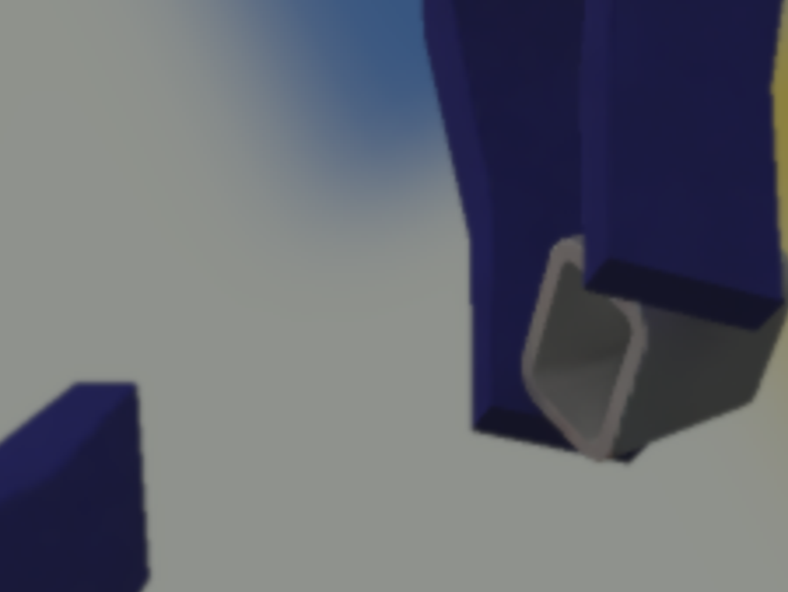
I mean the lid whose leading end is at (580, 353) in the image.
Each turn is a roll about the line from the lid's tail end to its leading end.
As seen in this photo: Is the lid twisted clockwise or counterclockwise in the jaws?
Counterclockwise
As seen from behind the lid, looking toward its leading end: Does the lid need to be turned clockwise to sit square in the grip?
No
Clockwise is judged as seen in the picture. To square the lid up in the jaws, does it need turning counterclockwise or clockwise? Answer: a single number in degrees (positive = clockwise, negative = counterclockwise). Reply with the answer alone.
19
